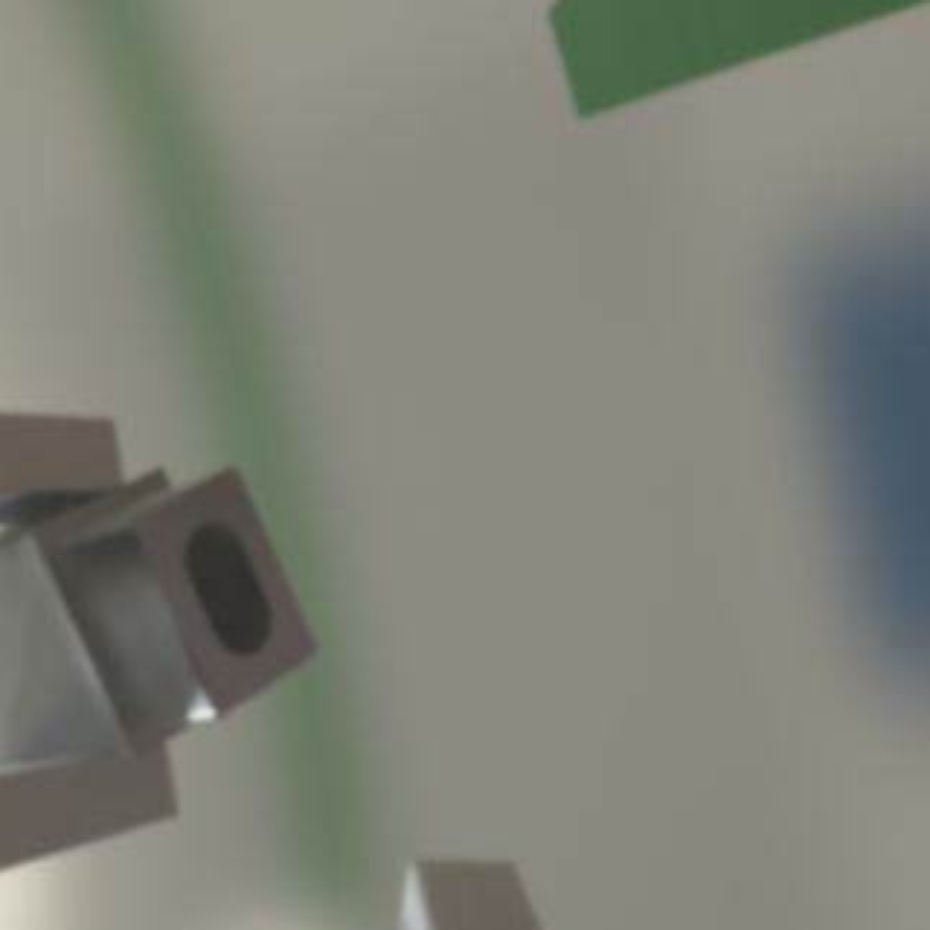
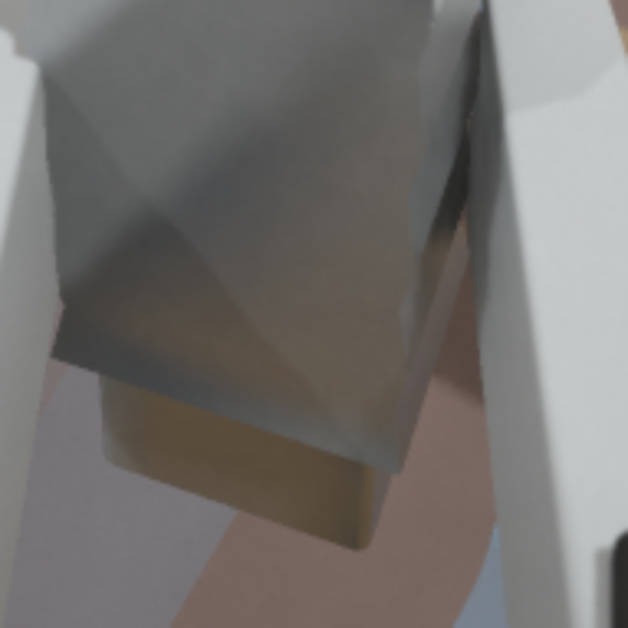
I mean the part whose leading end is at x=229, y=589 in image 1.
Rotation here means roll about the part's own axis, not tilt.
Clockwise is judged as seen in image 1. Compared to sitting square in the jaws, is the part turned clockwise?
no
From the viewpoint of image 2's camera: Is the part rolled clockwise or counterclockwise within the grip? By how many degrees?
19° clockwise
